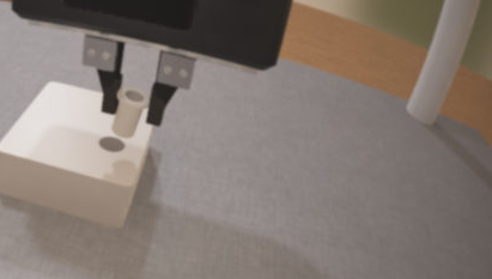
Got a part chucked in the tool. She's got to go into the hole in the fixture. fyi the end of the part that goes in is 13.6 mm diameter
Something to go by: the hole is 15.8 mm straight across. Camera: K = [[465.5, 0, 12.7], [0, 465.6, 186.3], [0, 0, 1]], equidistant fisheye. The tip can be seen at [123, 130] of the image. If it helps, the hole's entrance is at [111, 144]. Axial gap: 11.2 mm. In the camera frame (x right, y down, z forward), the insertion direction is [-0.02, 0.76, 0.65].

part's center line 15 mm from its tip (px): [129, 109]
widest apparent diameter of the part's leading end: 24 px
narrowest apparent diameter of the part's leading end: 14 px
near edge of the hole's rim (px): [110, 151]
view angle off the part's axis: 54°
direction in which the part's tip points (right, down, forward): [-0.11, 0.69, 0.72]
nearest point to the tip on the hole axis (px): [114, 128]
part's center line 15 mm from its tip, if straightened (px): [127, 107]
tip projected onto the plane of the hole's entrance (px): [119, 146]
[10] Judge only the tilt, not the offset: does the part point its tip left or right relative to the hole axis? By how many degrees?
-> 6° left
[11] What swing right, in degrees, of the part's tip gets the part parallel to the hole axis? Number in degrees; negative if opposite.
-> +6
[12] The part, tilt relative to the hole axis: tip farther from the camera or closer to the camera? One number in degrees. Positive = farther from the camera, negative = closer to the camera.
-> +4
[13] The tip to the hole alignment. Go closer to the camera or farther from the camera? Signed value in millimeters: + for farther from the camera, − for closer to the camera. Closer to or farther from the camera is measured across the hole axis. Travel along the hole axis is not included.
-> +1
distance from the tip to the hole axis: 5 mm
